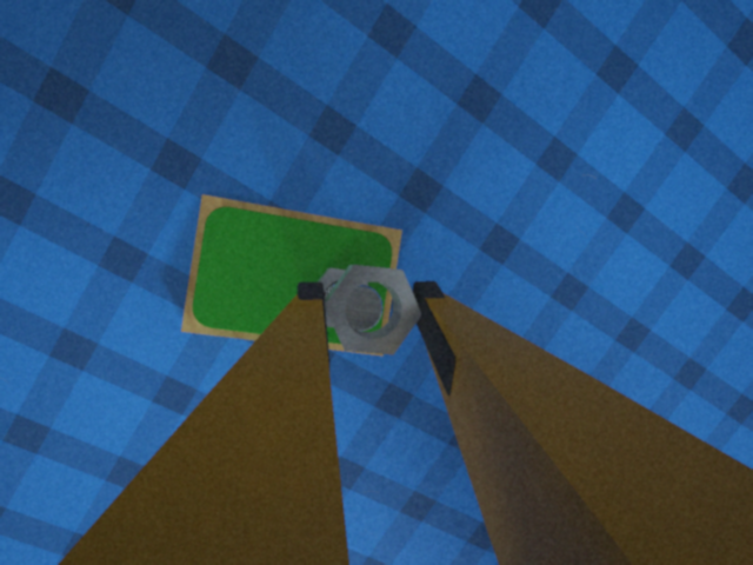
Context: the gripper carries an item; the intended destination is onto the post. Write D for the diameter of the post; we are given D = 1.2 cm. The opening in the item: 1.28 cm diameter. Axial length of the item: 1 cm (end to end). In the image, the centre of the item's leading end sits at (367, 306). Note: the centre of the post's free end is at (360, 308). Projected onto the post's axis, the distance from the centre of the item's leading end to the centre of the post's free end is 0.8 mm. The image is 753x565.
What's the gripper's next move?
Shift the item 1.8 mm left and 0.5 mm down in the image. Then slide it straight on.
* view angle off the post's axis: 10°
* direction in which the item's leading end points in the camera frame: [-0.16, -0.03, 0.99]
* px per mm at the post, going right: 4.0
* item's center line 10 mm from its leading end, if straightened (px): (375, 309)
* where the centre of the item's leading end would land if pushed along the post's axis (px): (367, 306)
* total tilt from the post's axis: 2°
